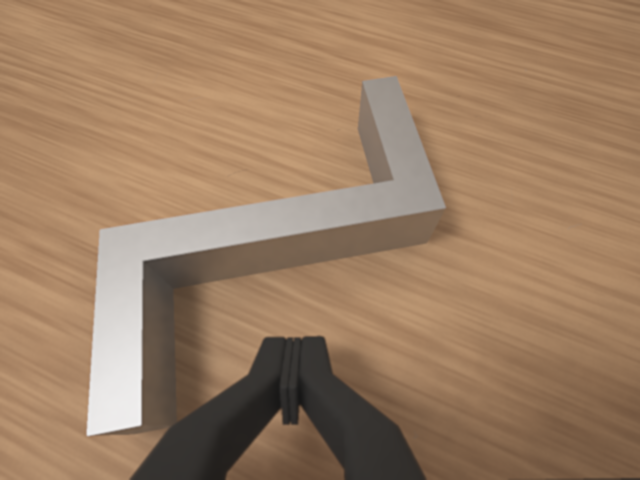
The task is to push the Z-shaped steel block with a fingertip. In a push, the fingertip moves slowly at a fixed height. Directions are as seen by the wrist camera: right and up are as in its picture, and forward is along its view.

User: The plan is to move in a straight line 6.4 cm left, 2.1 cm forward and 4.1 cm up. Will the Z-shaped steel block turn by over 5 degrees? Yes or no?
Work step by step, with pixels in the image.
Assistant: The push goes from (294, 353) to (126, 225).
In the image, it goes mostly left.
The center of mass is at (278, 237). Projected to the push's height, it's at (275, 225).
The push's line passes below the center of mass.
Pushing left, below the center of mass, turns it clockwise.
Answer: Yes

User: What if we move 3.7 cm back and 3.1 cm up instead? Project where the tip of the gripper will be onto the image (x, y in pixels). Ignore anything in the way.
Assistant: (284, 263)

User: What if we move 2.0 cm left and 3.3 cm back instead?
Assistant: (198, 394)

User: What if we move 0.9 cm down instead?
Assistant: (294, 383)

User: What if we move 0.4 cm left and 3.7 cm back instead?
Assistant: (268, 401)

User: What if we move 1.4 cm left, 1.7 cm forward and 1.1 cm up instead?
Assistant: (257, 309)

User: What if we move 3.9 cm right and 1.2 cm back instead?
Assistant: (429, 365)
